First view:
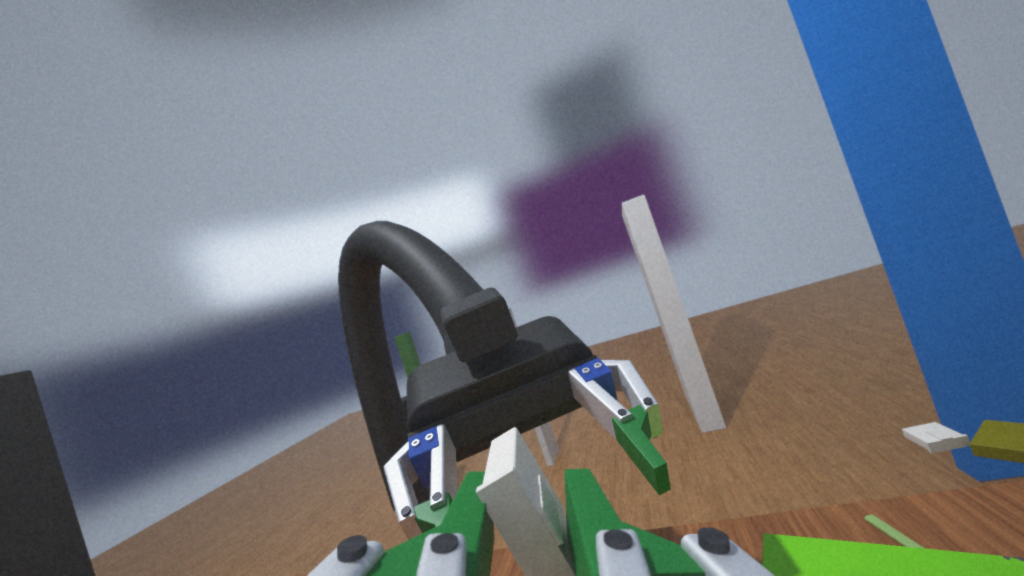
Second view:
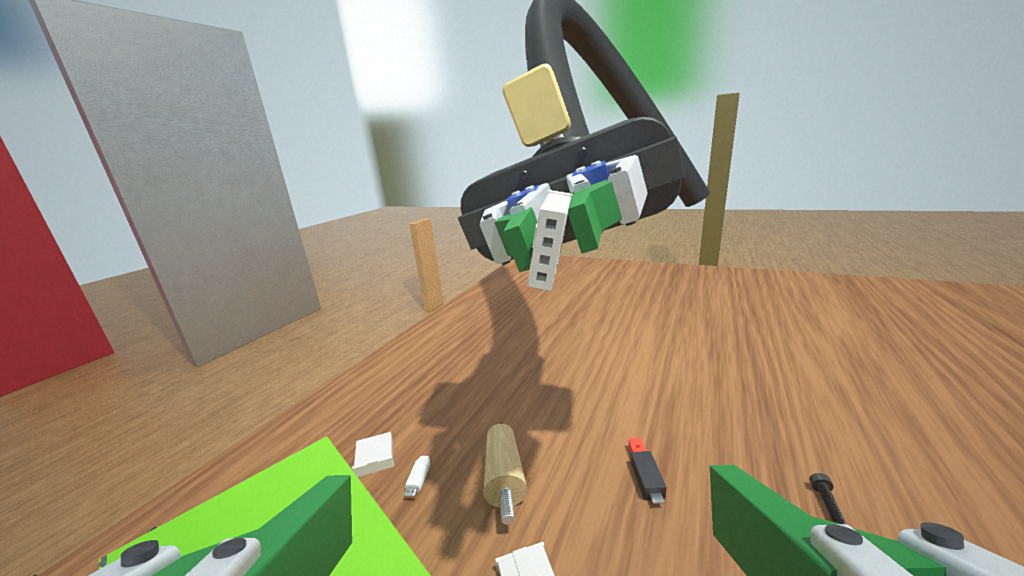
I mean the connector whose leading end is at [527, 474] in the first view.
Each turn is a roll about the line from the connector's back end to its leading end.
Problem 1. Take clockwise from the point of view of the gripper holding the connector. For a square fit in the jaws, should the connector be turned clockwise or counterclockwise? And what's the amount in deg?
clockwise, 29°
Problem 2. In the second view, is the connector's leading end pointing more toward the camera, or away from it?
toward
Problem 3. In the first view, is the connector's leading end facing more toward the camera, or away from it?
away
